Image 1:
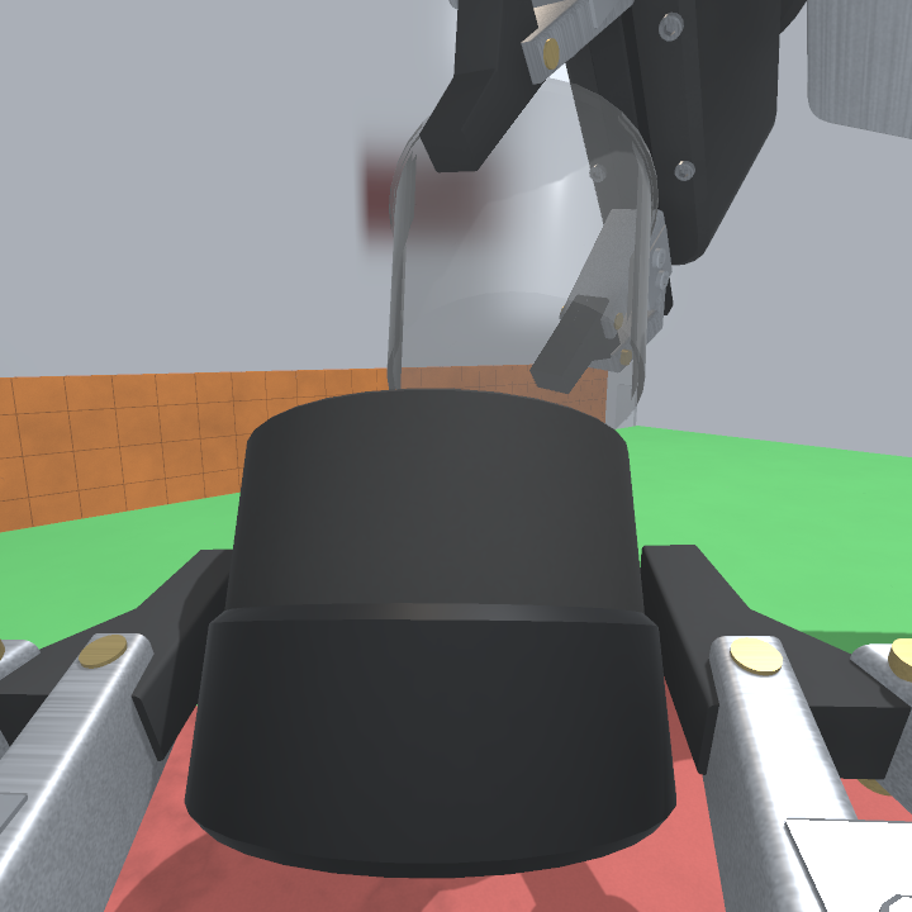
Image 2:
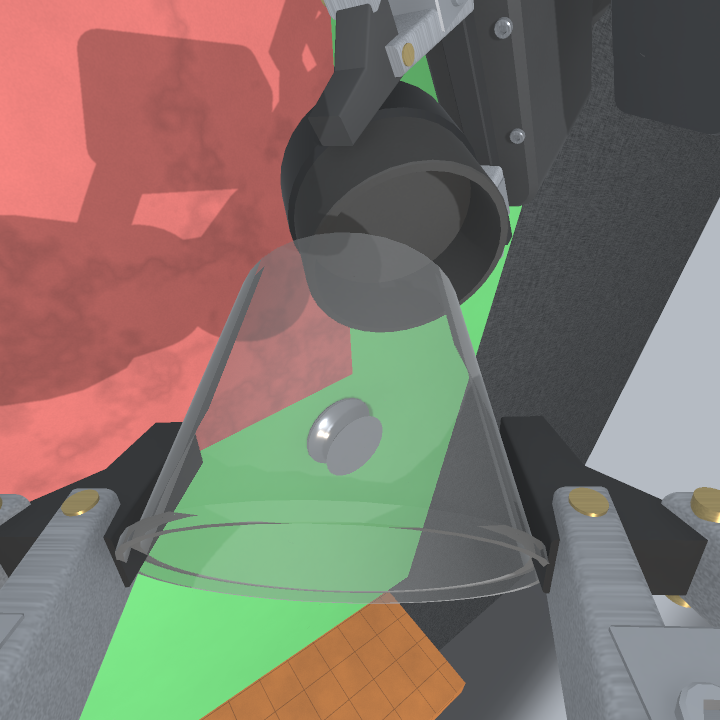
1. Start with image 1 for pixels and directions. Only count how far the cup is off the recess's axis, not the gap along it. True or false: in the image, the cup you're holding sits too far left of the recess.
False

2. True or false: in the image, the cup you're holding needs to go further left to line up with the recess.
True

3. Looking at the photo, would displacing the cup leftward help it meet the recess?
Yes

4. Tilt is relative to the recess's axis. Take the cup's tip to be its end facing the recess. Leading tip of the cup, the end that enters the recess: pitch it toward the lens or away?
Away

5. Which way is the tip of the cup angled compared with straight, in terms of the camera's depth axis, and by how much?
Toward the camera, 14°

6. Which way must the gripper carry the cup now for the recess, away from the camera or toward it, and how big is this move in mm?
Toward the camera, 16.7 mm.

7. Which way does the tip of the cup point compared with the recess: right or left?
Left

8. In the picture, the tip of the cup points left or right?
left

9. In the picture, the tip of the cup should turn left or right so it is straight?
right
